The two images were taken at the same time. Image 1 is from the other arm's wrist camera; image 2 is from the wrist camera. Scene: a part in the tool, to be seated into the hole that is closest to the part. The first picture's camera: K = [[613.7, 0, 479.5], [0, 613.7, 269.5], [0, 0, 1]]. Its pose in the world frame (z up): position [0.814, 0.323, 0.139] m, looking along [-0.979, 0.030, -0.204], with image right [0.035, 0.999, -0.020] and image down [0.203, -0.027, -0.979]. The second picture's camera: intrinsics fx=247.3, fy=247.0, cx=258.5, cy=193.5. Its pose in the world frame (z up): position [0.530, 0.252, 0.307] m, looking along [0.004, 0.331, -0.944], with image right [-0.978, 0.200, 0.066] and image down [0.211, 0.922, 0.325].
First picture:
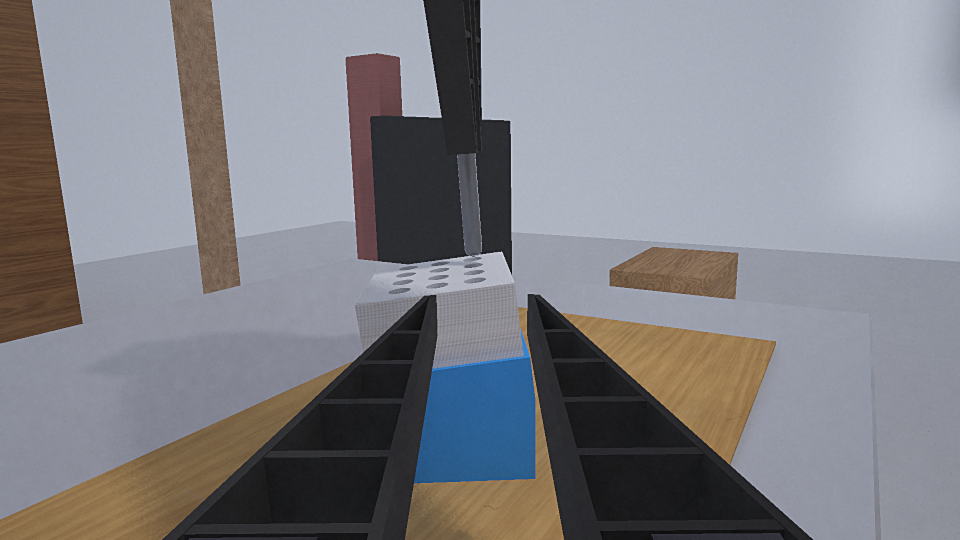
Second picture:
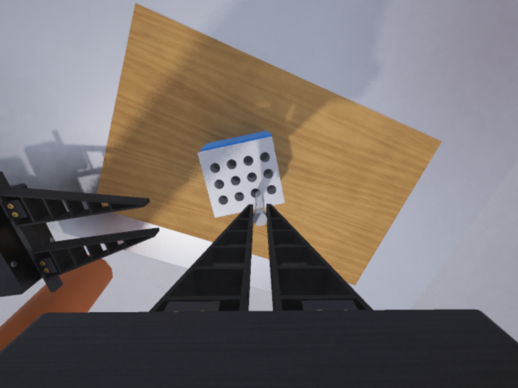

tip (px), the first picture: [473, 256]
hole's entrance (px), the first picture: [473, 265]
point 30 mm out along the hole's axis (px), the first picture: [464, 201]
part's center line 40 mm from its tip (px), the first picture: [467, 171]
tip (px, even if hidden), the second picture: [259, 194]
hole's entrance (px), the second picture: [255, 193]
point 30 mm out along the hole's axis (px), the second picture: [256, 200]
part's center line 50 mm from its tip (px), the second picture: [259, 213]
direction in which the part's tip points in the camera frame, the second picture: [0.00, -0.29, 0.96]
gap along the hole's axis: 3.5 mm
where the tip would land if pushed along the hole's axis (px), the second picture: [259, 193]
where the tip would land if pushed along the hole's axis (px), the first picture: [474, 263]
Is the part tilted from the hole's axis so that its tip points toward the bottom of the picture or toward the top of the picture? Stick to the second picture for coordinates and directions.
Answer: up
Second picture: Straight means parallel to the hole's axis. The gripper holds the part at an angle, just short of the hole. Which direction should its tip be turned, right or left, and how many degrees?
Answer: Left, 2 degrees
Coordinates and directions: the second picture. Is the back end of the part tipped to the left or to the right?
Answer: left
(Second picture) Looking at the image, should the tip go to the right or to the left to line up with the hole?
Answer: left
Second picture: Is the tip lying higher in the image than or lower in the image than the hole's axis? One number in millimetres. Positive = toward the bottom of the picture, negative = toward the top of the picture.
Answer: 0.2
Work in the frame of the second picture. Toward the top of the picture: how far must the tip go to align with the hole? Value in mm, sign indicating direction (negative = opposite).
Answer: 0.2
